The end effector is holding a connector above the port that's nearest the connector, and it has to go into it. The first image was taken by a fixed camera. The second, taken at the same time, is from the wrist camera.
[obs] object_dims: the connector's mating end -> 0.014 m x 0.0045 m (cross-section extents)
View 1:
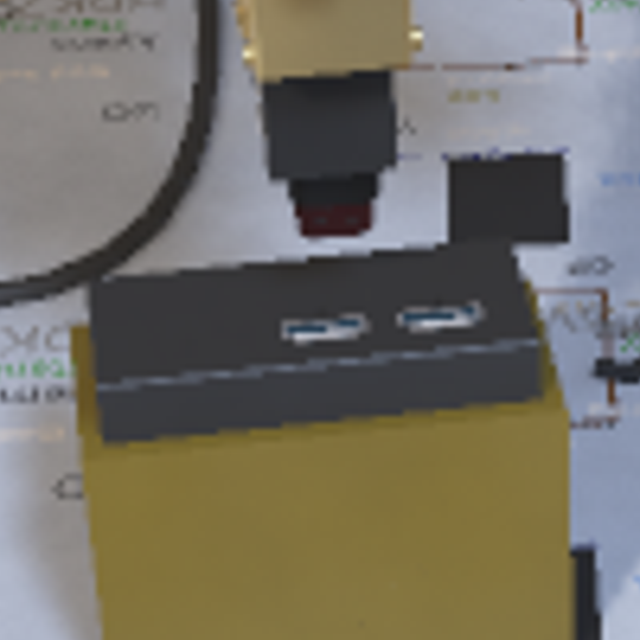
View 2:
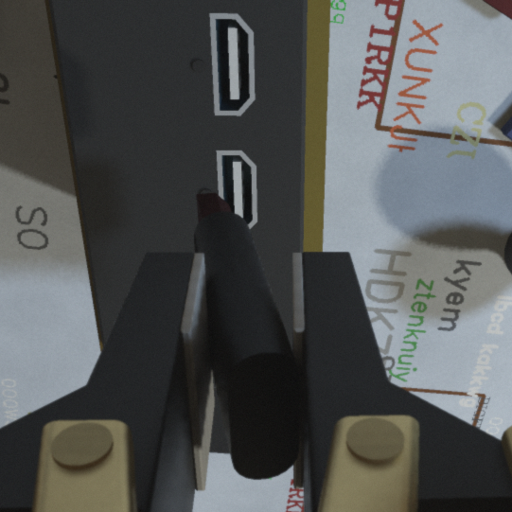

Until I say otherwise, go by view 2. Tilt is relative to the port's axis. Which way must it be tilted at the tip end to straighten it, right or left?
right

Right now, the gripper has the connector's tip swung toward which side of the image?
Left

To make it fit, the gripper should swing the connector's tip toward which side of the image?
Right

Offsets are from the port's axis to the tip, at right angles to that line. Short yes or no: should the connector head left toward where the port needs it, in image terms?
No

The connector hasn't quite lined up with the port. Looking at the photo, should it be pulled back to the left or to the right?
It should be pulled back to the right.

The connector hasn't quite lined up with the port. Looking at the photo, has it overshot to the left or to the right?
It has overshot to the left.

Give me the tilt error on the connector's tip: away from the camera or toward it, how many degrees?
Away from the camera, 3°

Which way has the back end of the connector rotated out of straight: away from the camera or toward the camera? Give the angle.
Toward the camera, 3°

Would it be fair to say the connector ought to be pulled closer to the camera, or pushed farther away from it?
pushed

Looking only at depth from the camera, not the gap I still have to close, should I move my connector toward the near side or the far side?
Toward the far side.

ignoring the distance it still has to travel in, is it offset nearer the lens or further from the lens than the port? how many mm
nearer the lens, 3.1 mm
